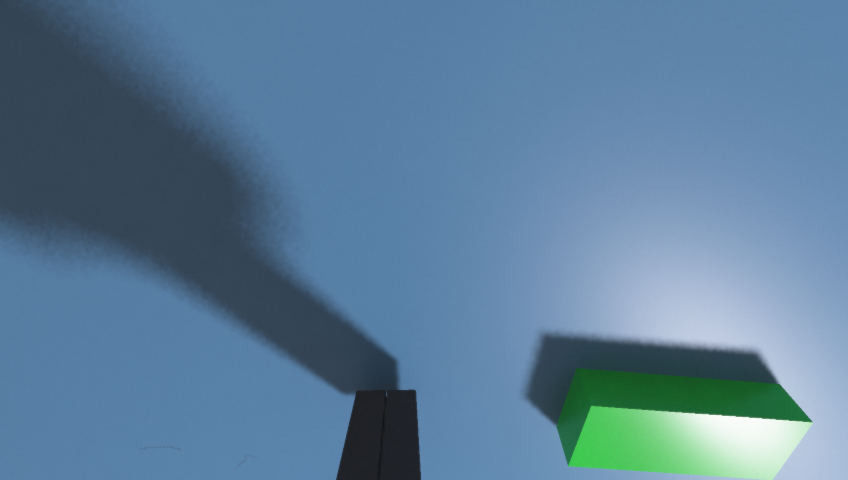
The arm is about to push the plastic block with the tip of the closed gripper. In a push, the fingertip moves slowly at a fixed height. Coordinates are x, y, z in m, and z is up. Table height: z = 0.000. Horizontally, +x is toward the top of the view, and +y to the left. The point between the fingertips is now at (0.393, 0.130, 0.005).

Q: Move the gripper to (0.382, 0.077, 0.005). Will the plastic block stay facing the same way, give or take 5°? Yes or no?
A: No
